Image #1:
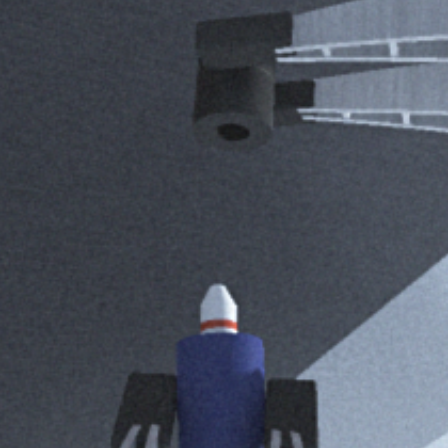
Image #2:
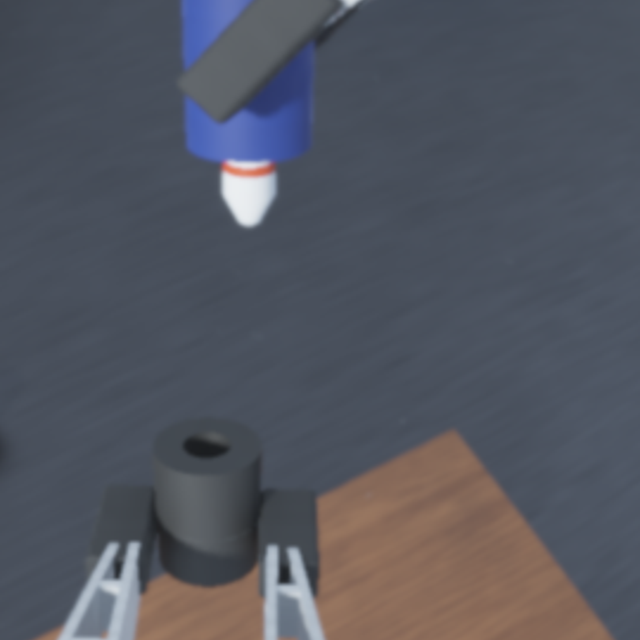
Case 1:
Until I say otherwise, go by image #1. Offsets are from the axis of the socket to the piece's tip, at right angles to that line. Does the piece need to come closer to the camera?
No.

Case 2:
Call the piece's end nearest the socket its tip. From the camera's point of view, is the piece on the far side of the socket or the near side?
The near side

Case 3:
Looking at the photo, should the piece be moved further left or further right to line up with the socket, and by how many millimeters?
Further right, 1.0 mm

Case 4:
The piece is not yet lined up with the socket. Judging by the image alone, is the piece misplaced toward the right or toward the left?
Toward the left

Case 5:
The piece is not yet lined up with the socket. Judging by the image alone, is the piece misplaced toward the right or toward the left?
Toward the left

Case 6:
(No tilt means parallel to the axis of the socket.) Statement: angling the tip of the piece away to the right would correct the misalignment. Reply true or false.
true
